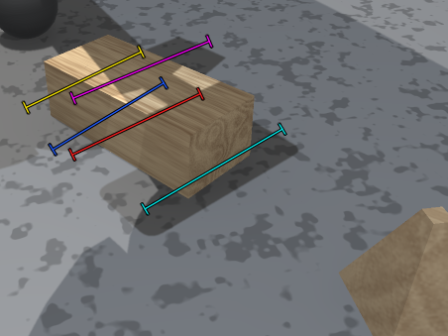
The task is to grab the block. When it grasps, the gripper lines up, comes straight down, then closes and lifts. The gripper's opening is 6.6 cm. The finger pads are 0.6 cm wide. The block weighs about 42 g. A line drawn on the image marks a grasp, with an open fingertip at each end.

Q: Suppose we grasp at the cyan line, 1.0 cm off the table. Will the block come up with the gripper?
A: No.
